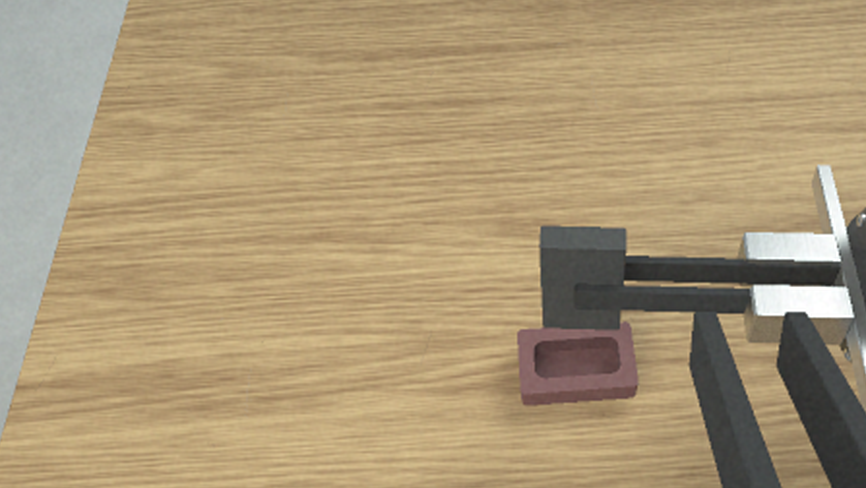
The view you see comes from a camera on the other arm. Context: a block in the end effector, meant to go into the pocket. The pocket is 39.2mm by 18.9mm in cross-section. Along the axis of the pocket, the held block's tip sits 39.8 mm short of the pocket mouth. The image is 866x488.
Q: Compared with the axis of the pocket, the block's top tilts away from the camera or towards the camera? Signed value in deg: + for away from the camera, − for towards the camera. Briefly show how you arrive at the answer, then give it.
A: Lower end at (581, 318)
30 mm back along its center line: (582, 270)
If it were straight, that would be at (583, 279)
The difference has a component of 9.9 px away from the camera
At about 2.25 px/mm, that's 9.9 / 2.25 = 4.4 mm
Its top leans asin(4.4 / 30) = 8° that way, so its lower end points towards the camera
=> 8
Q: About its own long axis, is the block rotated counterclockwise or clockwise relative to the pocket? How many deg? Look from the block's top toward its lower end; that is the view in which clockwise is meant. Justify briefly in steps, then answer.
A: Across its lower end, its midline runs from (543, 317) to (619, 319)
Matched to the pocket, that would run from (543, 321) to (619, 315)
So it's rolled about 7° clockwise
=> 7° clockwise
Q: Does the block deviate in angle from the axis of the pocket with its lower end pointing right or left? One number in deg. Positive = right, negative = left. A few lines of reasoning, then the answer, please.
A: Lower end at (581, 318)
30 mm back along its center line: (582, 270)
If it were straight, that would be at (583, 279)
The difference has a component of 1.0 px left
At about 2.65 px/mm, that's 1.0 / 2.65 = 0.4 mm
Its top leans asin(0.4 / 30) = 1° that way, so its lower end points right
=> 1
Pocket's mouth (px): (576, 357)
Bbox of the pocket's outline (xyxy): [532, 335, 621, 379]
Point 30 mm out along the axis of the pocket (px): (577, 325)
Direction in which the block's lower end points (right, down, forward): [0.01, 0.60, 0.80]
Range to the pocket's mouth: 34.9 cm
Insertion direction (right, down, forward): [0.00, 0.48, 0.88]
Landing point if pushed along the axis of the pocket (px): (579, 360)
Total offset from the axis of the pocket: 2.3 mm
